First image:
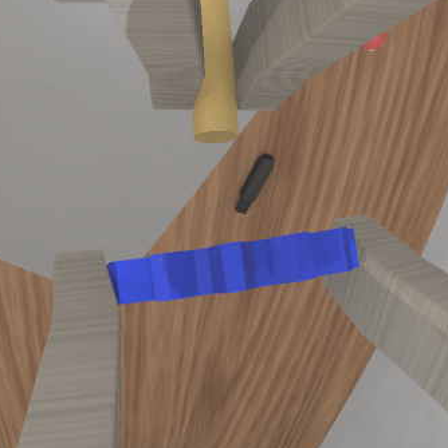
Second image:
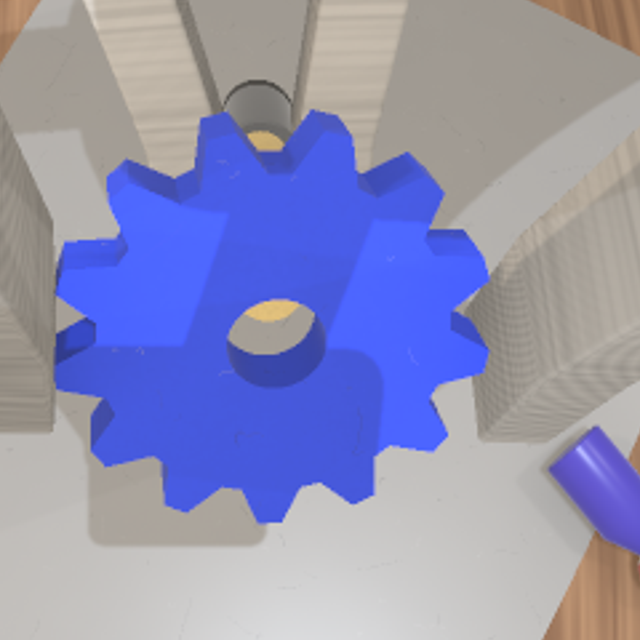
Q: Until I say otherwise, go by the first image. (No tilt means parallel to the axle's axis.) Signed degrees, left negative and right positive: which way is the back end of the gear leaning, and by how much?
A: +7°
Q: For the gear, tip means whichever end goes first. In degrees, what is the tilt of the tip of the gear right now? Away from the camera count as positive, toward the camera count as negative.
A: -2°
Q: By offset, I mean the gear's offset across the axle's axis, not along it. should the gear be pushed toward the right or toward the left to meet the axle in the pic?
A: toward the left
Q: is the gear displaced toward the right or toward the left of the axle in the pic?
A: toward the right
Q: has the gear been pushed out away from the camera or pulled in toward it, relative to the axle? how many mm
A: pulled in toward the camera, 10 mm
